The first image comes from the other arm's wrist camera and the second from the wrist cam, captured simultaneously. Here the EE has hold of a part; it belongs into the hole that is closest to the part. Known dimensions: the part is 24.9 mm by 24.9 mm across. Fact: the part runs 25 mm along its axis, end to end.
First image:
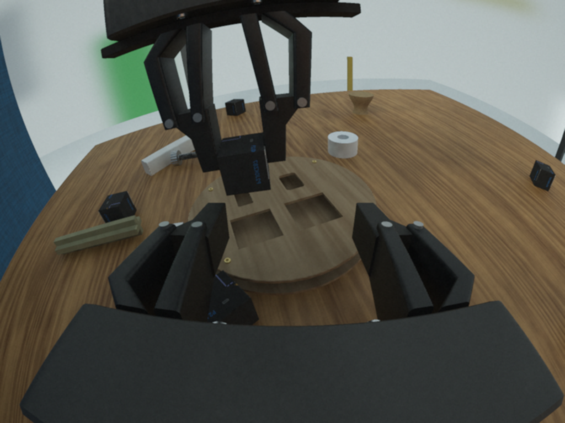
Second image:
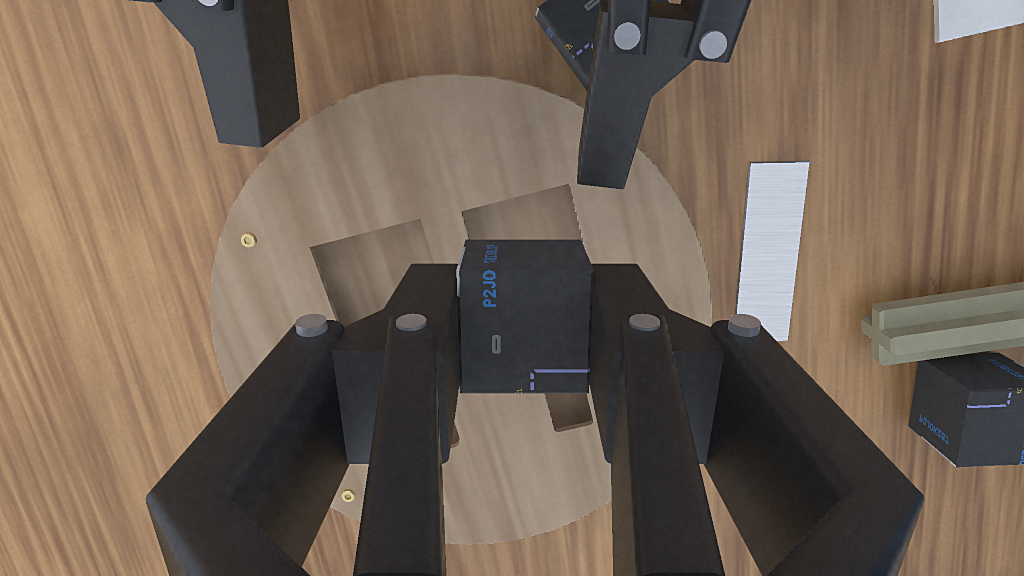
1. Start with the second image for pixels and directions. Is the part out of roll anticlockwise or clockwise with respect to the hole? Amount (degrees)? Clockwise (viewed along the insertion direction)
14° clockwise
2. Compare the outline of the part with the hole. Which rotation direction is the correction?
Counterclockwise
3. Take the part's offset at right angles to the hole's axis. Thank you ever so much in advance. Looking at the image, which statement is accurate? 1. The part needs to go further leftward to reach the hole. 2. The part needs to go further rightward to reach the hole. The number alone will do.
2
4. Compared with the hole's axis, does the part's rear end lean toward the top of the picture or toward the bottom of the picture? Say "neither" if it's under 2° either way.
neither
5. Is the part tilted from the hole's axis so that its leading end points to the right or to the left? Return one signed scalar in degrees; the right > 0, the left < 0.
0
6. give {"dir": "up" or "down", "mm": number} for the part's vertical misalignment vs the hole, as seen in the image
{"dir": "down", "mm": 1}
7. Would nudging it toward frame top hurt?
No
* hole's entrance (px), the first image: [255, 227]
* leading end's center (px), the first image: [249, 181]
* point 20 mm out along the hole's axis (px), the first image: [250, 204]
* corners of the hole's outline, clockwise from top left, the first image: [229, 220], [269, 208], [283, 235], [238, 249]
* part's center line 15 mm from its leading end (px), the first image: [244, 159]
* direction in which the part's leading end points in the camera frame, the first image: [0.08, 0.77, 0.64]
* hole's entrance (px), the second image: [528, 250]
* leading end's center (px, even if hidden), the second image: [522, 293]
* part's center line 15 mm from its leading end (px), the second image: [523, 316]
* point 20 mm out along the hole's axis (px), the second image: [530, 270]
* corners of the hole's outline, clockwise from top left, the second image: [460, 211], [569, 183], [593, 287], [489, 313]
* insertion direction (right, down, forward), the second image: [0.00, -0.30, 0.95]
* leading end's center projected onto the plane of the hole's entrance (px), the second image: [520, 252]
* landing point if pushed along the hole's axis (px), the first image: [258, 226]
